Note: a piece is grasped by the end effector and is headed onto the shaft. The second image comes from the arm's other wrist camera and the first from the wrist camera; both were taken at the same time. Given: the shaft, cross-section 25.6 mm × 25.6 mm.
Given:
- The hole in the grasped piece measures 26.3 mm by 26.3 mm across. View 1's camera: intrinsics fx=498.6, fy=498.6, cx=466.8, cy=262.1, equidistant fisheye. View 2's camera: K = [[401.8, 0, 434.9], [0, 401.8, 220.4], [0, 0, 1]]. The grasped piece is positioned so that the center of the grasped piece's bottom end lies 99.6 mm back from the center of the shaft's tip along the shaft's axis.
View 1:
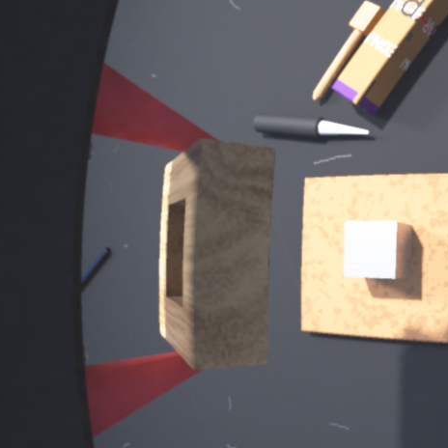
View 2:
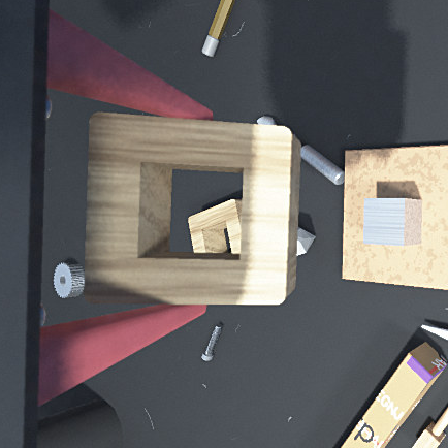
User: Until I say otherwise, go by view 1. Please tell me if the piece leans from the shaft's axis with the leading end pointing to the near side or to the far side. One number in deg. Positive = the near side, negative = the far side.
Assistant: 34

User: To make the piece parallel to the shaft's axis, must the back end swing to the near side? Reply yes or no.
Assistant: yes

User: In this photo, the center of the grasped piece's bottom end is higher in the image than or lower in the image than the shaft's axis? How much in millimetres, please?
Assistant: lower, 3 mm

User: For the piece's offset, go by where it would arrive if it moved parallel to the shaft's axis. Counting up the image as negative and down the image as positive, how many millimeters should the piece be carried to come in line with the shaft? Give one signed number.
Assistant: -3 mm

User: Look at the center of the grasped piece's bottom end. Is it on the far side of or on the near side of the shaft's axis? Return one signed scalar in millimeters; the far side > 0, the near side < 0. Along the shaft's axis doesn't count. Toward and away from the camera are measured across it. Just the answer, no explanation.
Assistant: -3

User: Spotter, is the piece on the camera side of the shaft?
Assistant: Yes

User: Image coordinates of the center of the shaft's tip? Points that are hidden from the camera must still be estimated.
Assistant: [369, 249]

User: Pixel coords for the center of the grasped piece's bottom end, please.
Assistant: [237, 253]

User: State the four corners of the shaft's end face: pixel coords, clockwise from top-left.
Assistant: [345, 221], [396, 221], [394, 278], [344, 276]

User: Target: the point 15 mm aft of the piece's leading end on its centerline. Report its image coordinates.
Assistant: [185, 252]

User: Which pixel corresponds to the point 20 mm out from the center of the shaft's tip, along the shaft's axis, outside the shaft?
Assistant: [350, 248]

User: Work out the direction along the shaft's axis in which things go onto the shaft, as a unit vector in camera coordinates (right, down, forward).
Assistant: [0.21, 0.00, 0.98]

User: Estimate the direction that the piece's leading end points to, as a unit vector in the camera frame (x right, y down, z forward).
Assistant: [0.72, 0.02, 0.69]

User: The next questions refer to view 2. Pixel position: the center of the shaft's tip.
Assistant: [383, 221]

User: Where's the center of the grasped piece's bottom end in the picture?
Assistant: [215, 212]

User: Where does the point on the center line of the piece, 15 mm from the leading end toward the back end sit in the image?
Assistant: [196, 212]

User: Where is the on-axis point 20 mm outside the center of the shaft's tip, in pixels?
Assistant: [362, 221]

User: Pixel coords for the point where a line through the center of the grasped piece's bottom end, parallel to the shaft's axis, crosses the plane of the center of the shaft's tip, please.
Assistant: [379, 215]

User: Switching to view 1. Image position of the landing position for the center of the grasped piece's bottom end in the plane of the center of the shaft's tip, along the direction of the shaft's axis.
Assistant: [374, 256]
